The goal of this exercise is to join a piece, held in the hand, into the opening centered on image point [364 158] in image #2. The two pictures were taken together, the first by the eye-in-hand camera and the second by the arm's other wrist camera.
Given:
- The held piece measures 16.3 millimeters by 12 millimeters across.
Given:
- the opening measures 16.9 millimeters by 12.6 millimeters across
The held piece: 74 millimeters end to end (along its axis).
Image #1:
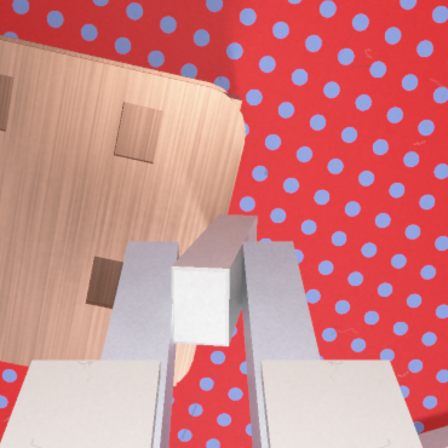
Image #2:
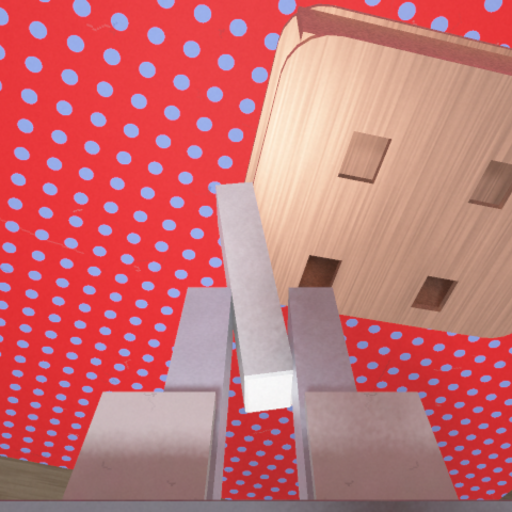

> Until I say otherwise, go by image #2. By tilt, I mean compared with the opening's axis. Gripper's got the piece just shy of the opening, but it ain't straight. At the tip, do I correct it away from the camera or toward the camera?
Away

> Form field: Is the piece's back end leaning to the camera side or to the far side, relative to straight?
The back end leans 7.0° to the far side.

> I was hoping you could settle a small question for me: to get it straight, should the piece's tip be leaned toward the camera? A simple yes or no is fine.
No

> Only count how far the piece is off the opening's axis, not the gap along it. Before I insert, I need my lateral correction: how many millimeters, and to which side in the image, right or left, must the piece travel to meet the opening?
44 mm, right

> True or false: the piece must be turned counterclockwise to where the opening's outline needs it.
False

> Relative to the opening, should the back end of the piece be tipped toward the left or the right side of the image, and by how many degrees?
Toward the left side, 7.8 degrees

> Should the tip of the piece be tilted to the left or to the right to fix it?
The tip should be tilted to the right.

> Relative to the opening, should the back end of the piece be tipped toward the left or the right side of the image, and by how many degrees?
Toward the left side, 7.8 degrees

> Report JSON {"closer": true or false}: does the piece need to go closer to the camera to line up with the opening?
{"closer": true}

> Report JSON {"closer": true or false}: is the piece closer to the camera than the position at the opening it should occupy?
{"closer": false}

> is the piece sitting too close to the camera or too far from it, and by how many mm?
too far from the camera, 10 mm
